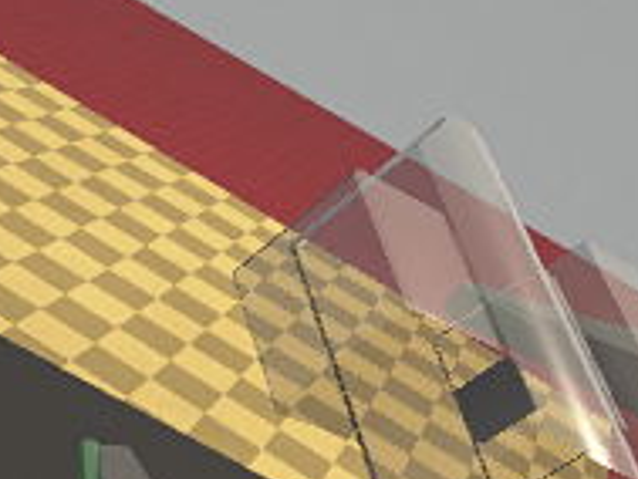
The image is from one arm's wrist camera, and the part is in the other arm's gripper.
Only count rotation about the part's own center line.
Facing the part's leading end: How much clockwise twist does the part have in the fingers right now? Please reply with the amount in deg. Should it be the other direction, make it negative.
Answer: 19
